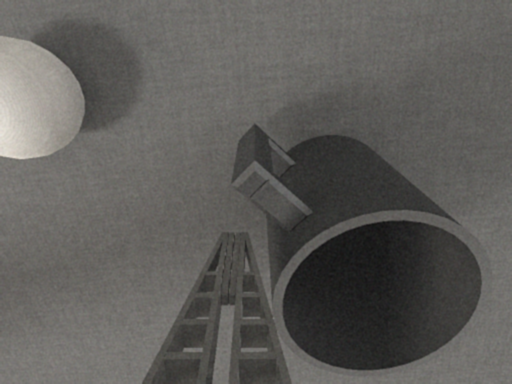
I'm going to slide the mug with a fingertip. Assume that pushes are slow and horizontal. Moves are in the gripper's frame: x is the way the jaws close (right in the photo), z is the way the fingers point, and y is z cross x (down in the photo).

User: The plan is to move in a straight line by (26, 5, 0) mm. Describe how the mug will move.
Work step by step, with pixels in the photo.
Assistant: The push goes from (235, 237) to (301, 247).
In the photo, it goes mostly right.
The center of mass is at (334, 221). Projected to the push's height, it's at (351, 258).
The push's line passes through the center of mass.
Pushing right, through the center of mass, slides it with almost no turn.
Answer: It slides along with almost no turn.
